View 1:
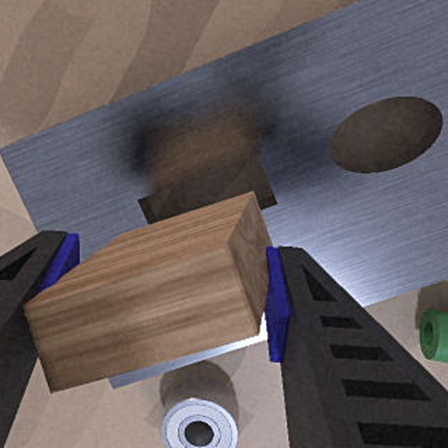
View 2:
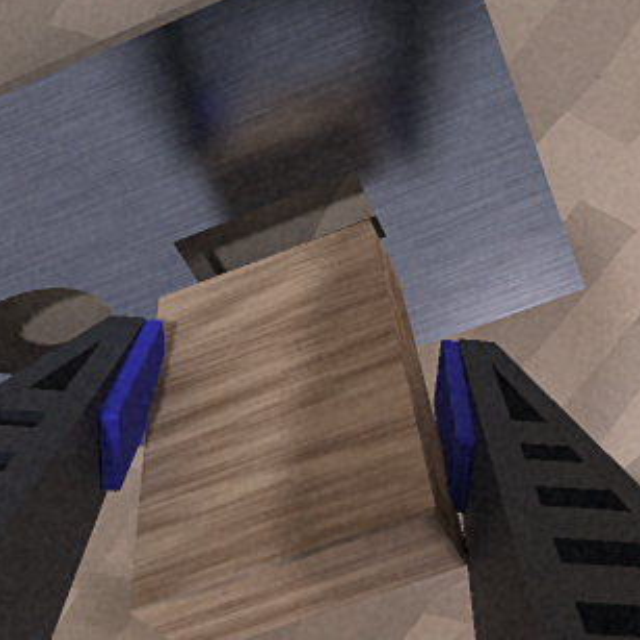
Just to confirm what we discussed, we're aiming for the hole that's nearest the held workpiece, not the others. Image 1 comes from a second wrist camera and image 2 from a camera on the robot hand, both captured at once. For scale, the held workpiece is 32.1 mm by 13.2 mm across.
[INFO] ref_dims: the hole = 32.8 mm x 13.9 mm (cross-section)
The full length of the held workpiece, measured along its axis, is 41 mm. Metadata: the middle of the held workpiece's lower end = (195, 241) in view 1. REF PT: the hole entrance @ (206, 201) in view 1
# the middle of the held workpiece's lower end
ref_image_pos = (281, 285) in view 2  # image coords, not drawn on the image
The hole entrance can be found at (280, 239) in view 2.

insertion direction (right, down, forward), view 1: [0.07, -0.16, 0.98]

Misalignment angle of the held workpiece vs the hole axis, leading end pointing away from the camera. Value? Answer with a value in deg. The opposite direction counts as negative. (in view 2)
-8

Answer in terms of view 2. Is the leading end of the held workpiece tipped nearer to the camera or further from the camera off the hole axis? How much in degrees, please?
nearer, 8°
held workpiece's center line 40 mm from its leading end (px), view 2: (304, 574)
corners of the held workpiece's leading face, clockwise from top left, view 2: (163, 296), (367, 220), (394, 275), (203, 345)
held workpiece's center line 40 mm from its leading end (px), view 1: (138, 317)
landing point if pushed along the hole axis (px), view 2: (286, 223)
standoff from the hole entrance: 0.0162 m

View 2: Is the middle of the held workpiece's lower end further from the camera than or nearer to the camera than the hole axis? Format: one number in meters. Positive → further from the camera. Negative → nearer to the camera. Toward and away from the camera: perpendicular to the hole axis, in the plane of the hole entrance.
-0.0032

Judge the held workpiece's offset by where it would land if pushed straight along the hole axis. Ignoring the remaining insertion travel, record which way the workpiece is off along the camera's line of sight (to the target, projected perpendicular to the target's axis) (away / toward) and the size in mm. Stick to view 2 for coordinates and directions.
Toward, 3.2 mm
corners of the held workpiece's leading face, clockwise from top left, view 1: (123, 235), (252, 193), (271, 247), (140, 287)
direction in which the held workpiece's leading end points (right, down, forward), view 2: [-0.15, -0.58, 0.80]
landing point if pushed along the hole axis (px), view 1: (202, 213)
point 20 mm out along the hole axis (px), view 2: (273, 320)

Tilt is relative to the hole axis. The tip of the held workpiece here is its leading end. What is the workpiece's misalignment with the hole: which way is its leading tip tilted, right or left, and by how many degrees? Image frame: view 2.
Left, 6 degrees

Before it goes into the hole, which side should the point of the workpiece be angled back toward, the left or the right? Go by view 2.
It should be angled back toward the right.

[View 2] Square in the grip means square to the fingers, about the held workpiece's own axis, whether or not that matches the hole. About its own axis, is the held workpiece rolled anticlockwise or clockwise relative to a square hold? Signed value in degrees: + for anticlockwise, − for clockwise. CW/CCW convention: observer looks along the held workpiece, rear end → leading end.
+24
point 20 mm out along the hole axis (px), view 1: (198, 234)
